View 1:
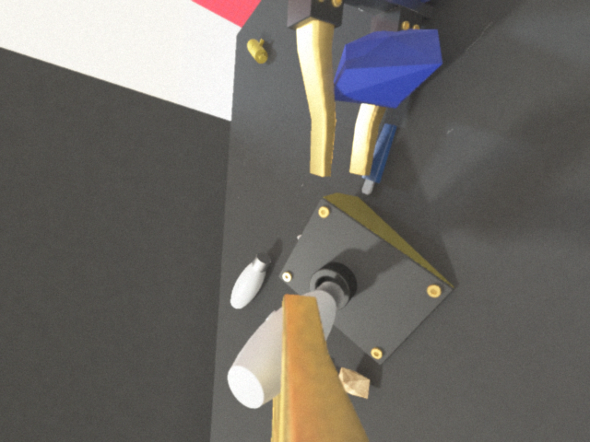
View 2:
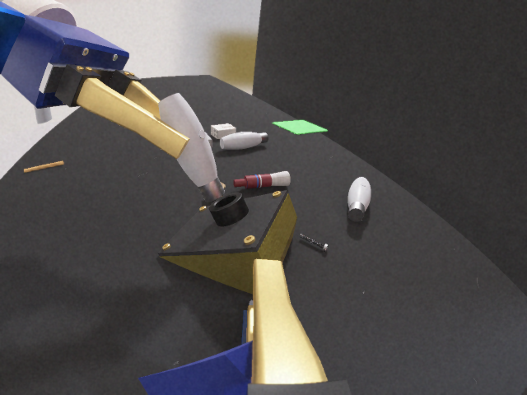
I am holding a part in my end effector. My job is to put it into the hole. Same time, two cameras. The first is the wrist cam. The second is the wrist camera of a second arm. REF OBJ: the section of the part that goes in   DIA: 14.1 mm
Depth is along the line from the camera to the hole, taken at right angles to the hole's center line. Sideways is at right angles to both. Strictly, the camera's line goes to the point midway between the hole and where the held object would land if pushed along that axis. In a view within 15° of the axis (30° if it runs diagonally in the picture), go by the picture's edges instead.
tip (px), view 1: (331, 294)
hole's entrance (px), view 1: (328, 290)
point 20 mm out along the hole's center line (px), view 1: (310, 307)
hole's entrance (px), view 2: (224, 200)
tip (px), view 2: (215, 196)
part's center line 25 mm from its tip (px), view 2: (197, 161)
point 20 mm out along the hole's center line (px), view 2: (212, 173)
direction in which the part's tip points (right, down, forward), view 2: [0.37, 0.85, 0.36]
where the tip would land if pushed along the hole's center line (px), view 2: (218, 204)
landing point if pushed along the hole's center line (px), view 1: (336, 290)

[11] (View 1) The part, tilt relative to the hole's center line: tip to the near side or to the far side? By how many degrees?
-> 0.4° to the far side

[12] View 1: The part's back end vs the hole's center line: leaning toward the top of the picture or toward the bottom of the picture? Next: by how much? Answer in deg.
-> 0.8° down

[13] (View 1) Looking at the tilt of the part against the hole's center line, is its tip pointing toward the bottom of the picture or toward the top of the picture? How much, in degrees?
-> 0.8° up

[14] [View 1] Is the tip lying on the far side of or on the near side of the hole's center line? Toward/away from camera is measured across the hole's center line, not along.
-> near side
